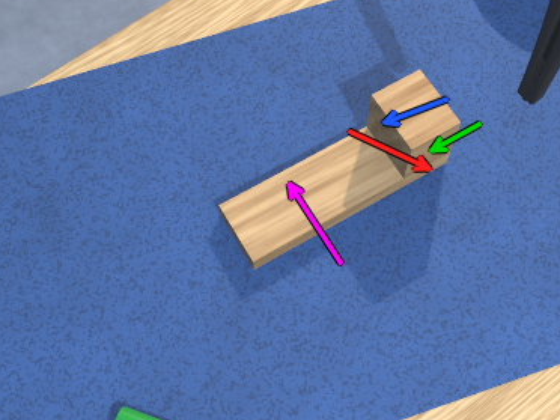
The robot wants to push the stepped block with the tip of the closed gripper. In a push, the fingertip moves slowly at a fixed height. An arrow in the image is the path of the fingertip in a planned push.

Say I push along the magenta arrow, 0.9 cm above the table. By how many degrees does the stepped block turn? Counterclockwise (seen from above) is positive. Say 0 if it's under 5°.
-29
